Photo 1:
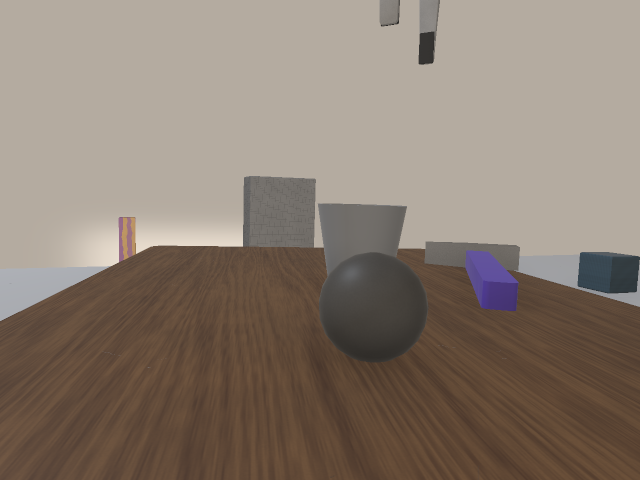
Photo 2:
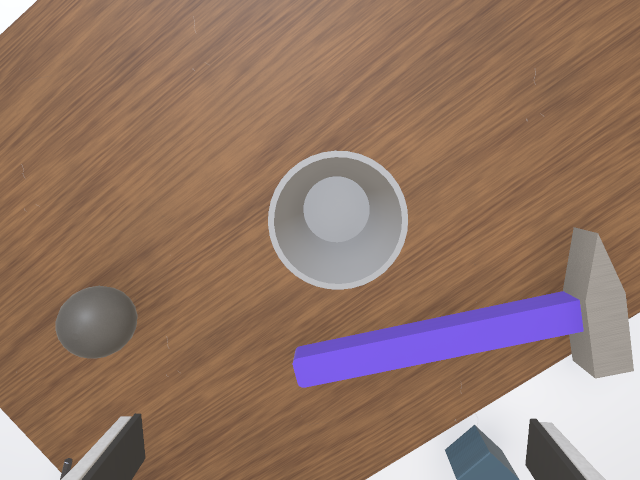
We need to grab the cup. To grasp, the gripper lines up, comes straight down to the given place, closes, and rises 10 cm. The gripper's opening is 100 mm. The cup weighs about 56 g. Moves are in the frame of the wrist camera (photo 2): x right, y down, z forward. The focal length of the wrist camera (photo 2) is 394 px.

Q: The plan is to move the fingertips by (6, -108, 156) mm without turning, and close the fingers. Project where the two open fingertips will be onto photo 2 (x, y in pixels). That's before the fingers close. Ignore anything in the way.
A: (258, 155) and (410, 154)

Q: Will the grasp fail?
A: Yes.

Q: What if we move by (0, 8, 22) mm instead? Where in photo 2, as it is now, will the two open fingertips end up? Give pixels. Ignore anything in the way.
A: (175, 425) and (489, 429)

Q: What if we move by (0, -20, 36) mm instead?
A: (189, 330) and (472, 332)

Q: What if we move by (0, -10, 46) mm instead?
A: (197, 350) and (462, 352)
